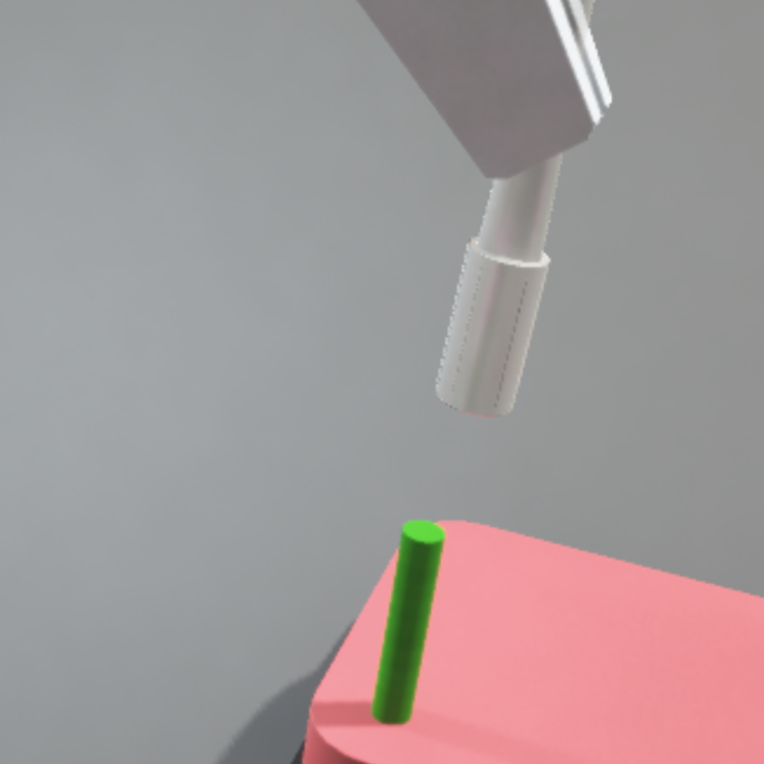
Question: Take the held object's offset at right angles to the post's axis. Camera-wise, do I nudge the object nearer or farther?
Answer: nearer
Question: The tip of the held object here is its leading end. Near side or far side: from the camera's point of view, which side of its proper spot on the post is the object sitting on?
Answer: Far side
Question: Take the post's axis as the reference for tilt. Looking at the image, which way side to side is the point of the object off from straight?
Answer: Left
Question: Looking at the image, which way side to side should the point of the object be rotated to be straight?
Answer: Right
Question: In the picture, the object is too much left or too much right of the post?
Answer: Too much right
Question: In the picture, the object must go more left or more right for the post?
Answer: More left
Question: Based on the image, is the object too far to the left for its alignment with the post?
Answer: No
